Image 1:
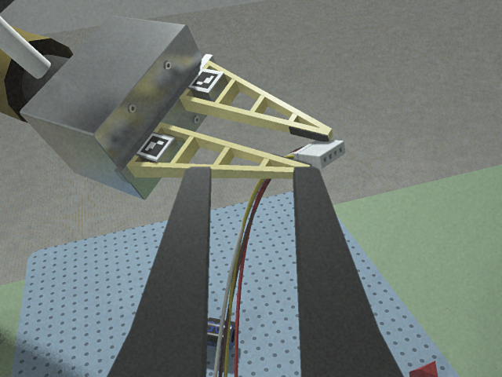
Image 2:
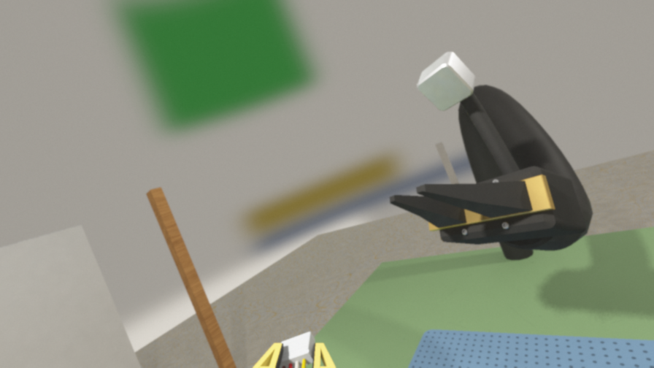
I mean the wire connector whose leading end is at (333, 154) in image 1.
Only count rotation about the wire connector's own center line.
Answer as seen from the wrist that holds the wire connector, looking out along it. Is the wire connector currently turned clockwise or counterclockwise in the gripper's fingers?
Counterclockwise
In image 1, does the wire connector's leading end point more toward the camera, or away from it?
Toward
